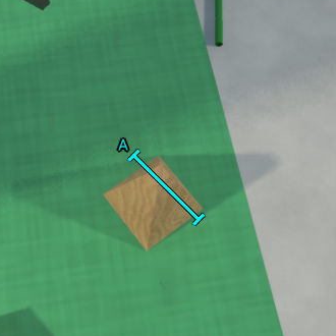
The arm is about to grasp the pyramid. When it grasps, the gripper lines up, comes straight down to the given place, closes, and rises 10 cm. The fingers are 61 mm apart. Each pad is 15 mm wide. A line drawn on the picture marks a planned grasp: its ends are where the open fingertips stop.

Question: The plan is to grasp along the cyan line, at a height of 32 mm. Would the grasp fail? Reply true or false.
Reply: false
